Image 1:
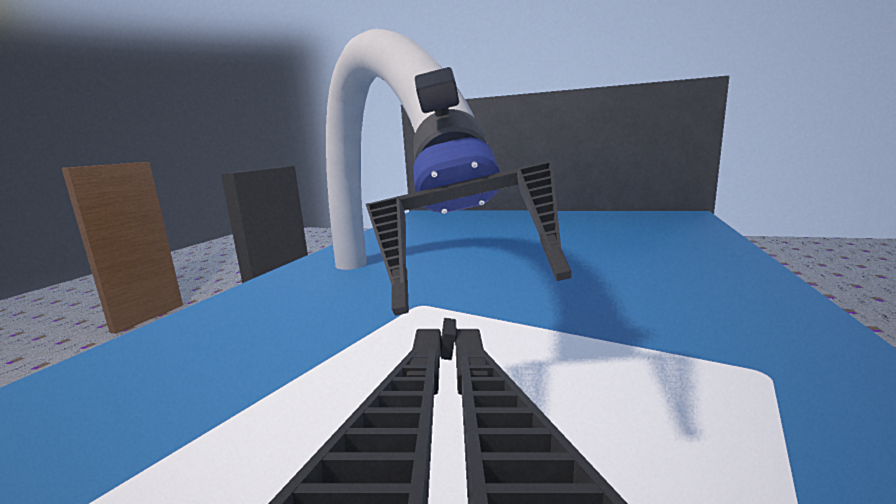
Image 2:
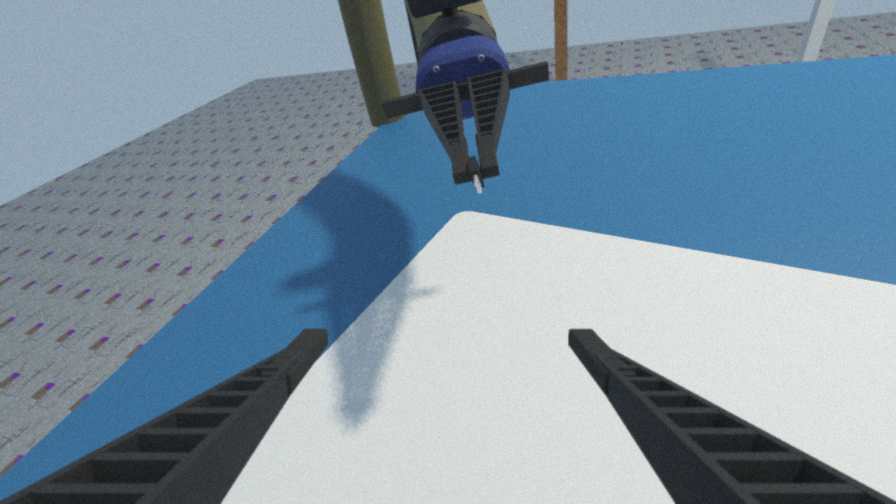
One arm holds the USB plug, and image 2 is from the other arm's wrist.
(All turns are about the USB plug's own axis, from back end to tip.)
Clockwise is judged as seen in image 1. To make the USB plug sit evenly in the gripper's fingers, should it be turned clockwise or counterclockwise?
Counterclockwise
